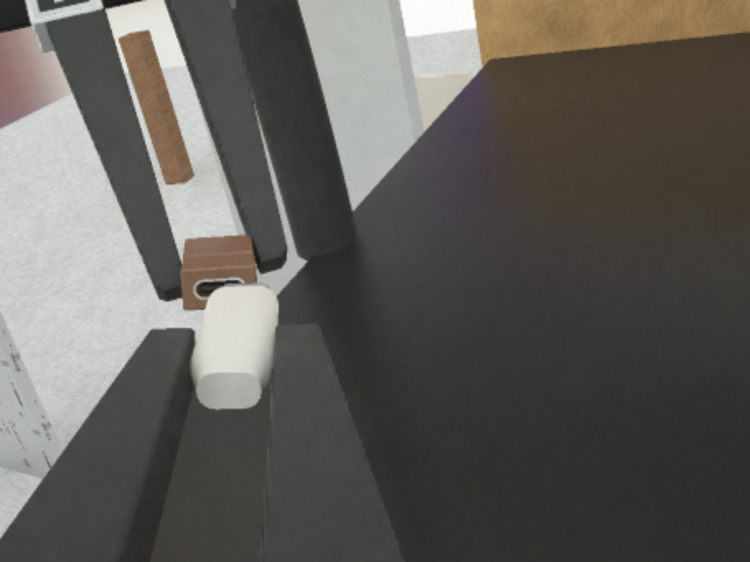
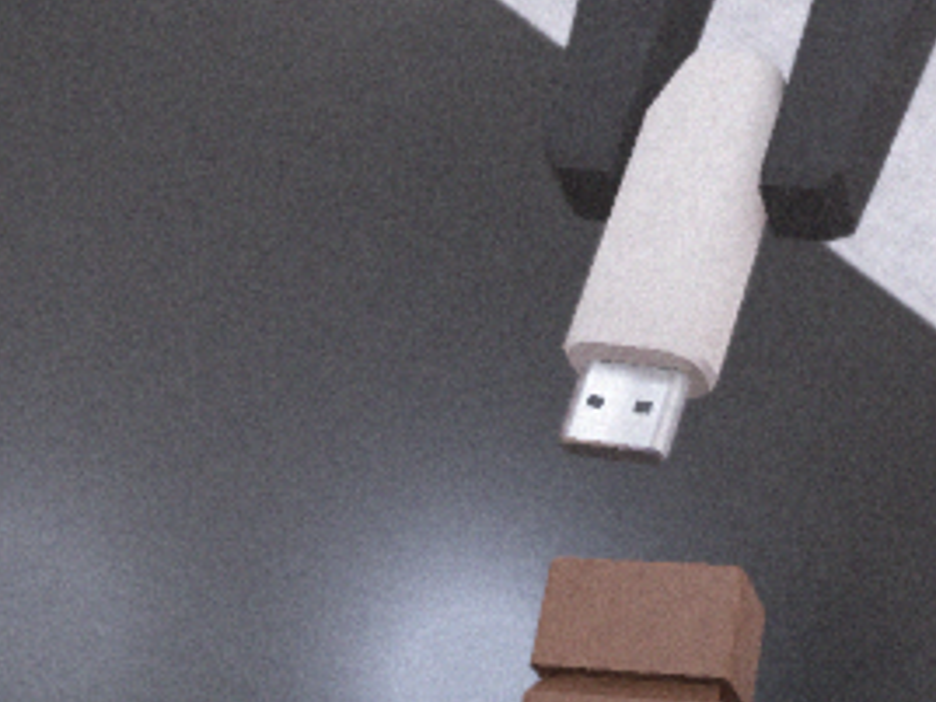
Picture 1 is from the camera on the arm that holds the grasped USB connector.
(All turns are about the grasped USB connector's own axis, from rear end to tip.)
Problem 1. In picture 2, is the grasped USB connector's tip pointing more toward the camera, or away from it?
Toward
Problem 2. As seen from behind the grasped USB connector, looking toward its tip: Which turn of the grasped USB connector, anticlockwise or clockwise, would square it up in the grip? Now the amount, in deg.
0°
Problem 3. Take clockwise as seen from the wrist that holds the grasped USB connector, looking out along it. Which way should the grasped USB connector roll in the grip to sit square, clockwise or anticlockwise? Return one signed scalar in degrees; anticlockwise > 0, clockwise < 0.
0
